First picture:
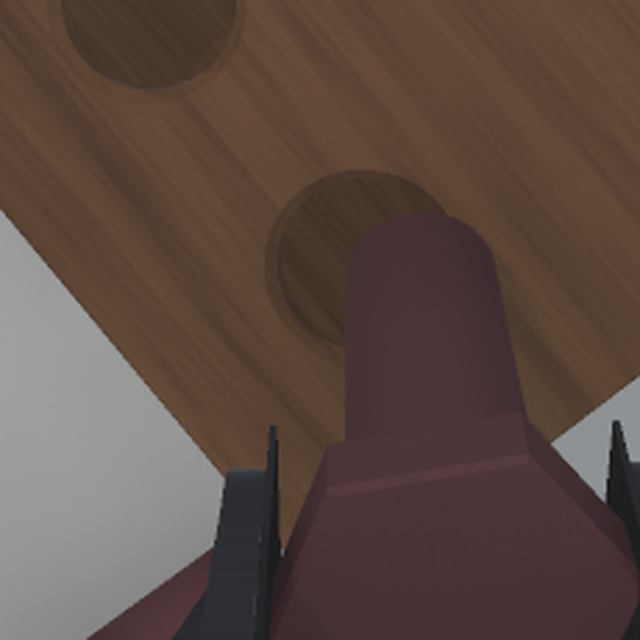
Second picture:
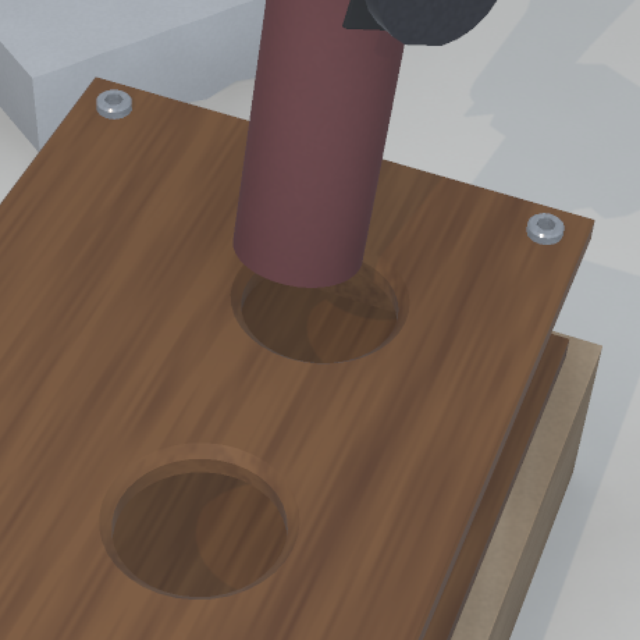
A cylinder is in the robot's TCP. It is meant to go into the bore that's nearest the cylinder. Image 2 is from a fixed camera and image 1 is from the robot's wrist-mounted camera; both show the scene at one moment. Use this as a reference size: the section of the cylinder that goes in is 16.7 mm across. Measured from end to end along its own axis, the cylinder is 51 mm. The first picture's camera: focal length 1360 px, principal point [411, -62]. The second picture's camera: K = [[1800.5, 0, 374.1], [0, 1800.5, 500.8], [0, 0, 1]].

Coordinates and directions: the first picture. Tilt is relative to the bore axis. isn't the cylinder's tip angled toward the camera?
yes

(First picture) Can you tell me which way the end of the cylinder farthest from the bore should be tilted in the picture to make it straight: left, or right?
Left

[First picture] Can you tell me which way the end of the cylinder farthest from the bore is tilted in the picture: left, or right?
Right

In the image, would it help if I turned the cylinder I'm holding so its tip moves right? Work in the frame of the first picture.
Yes

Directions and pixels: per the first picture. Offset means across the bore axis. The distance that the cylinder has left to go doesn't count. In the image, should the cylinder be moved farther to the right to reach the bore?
No
